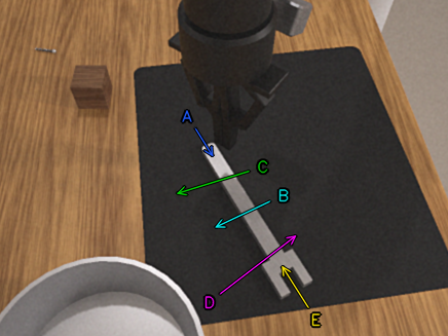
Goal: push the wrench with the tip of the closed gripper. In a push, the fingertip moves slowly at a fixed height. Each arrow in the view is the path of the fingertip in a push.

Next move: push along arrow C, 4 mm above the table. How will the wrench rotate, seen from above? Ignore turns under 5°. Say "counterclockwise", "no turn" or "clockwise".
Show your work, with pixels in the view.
The push goes from [249, 171] to [177, 193].
In the view, it goes mostly left.
The center of mass is at [252, 218].
The push's line passes above the center of mass.
Pushing left, above the center of mass, turns it counterclockwise.
Answer: counterclockwise
